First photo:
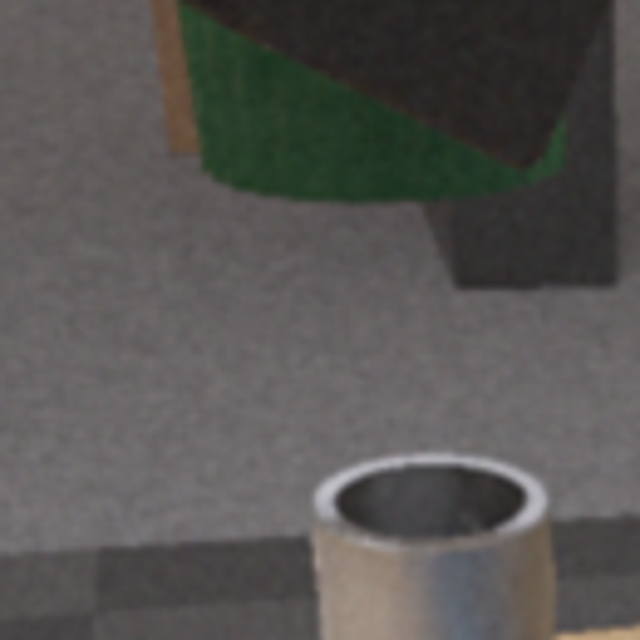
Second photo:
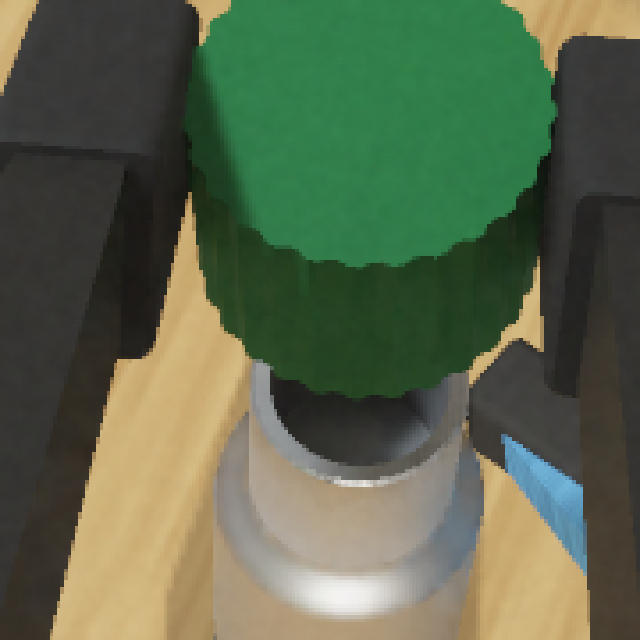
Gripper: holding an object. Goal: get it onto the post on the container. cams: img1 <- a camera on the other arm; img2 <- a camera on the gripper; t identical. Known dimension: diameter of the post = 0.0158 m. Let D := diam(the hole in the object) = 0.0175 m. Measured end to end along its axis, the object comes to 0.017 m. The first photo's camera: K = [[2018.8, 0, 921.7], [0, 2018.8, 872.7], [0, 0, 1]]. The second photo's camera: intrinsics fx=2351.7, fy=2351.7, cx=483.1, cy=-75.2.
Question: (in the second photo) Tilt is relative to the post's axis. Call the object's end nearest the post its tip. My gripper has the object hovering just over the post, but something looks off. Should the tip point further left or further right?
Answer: Further left.

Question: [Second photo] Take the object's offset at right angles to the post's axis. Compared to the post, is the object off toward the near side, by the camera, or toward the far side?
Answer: Toward the near side, 1.3 mm.

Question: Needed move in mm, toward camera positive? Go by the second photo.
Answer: -1.3 mm
